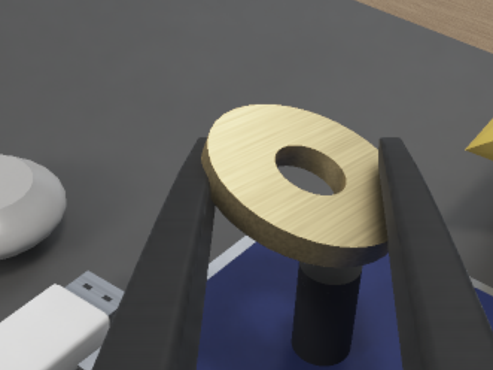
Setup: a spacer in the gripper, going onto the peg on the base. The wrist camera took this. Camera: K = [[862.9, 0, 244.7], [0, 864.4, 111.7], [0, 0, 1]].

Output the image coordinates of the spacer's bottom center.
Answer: (300, 190)

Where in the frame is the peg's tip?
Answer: (330, 263)

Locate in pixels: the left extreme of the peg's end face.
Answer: (299, 259)

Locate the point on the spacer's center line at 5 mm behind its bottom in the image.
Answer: (310, 171)

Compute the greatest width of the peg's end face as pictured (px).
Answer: 63 px

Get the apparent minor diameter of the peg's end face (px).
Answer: 41 px

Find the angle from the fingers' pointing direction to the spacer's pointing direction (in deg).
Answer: 88°

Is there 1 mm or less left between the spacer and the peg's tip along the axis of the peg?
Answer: No

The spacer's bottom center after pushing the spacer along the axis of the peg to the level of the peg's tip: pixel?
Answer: (294, 255)

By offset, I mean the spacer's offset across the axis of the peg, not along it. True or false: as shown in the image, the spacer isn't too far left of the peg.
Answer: False

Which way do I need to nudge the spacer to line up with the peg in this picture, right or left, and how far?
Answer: Right, 7 mm

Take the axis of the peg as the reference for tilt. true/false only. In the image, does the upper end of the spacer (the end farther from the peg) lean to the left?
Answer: false

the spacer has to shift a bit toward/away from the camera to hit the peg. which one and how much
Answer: toward, 1 mm

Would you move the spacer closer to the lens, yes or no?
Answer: Yes

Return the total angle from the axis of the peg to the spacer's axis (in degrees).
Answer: 16°
